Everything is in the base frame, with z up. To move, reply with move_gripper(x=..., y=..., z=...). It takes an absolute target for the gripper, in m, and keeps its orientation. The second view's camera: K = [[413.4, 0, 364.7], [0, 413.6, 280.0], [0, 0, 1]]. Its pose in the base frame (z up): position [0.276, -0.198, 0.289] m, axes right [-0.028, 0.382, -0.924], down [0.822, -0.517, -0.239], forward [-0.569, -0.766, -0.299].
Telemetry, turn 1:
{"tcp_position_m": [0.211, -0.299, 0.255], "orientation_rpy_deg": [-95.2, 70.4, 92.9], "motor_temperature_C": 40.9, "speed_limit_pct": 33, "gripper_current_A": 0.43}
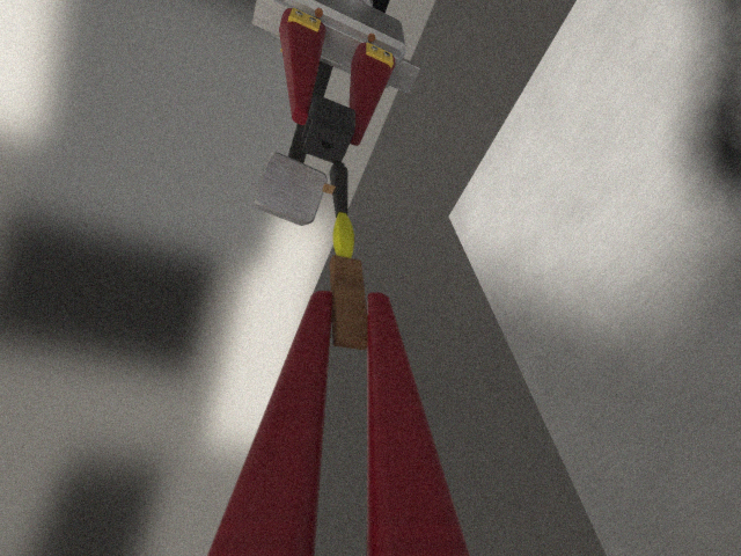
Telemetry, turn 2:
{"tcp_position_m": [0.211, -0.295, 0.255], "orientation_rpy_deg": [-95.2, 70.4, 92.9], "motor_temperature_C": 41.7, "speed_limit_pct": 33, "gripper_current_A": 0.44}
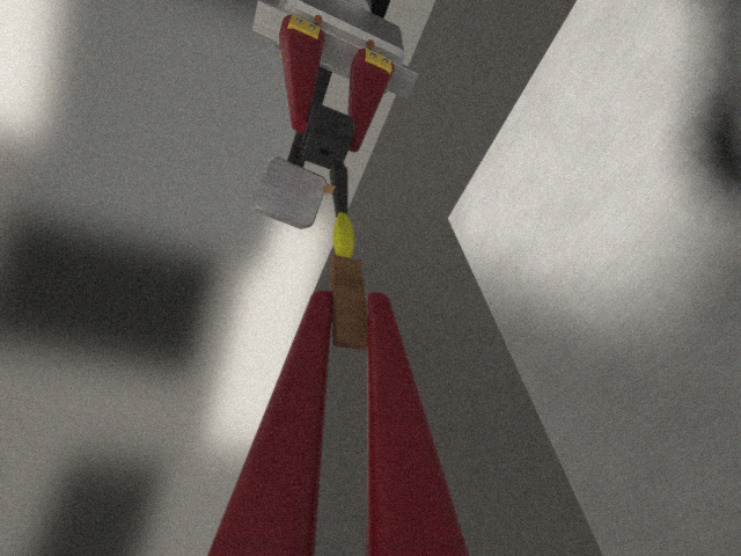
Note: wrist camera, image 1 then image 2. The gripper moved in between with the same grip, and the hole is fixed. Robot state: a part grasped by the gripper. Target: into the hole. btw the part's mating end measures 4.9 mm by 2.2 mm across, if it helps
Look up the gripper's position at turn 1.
[0.211, -0.299, 0.255]
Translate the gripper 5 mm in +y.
move_gripper(x=0.211, y=-0.290, z=0.255)
